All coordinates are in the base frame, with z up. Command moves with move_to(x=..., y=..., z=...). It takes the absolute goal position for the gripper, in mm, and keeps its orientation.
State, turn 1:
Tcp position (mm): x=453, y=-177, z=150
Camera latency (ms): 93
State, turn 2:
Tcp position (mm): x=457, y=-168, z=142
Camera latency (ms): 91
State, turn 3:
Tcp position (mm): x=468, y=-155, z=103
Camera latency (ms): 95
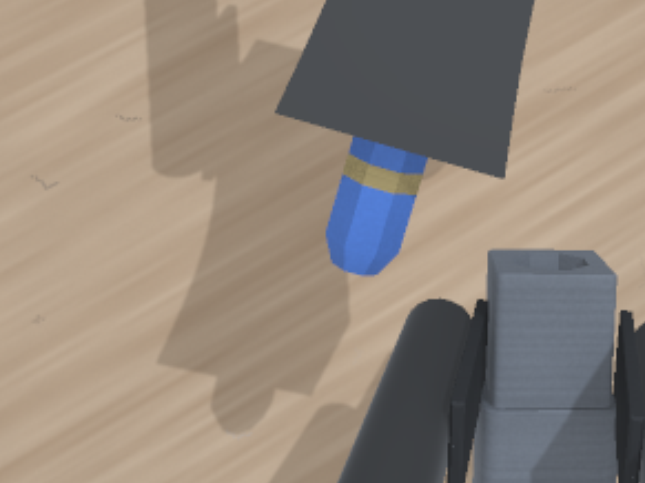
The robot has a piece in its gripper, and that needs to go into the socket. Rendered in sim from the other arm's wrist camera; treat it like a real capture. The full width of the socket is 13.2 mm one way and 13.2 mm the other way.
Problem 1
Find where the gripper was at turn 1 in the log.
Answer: x=453, y=-177, z=150
